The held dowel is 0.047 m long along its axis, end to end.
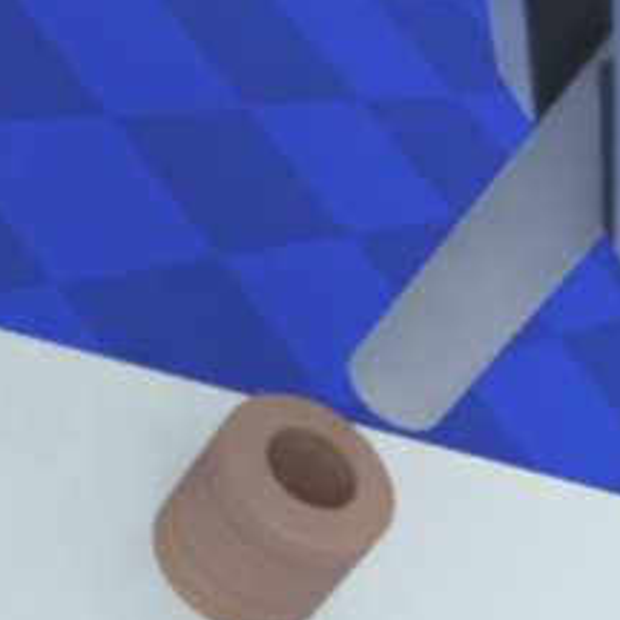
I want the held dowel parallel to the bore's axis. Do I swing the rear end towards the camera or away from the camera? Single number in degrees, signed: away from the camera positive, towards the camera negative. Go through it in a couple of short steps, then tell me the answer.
If it were straight, the held dowel would be seen about 54° from end-on
It's seen about 55° from end-on
Its rear end leans 55 - 54 = 1° away from the camera, so its tip points towards the camera
So: -1
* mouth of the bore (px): (312, 468)
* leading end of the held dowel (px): (395, 387)
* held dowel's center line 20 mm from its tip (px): (510, 251)
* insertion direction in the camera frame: [-0.59, 0.63, 0.50]
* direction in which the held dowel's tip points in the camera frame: [-0.60, 0.63, 0.49]
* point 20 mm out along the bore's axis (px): (411, 347)
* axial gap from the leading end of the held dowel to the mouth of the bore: 17.0 mm
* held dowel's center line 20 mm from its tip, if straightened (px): (507, 251)
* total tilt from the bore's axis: 1°
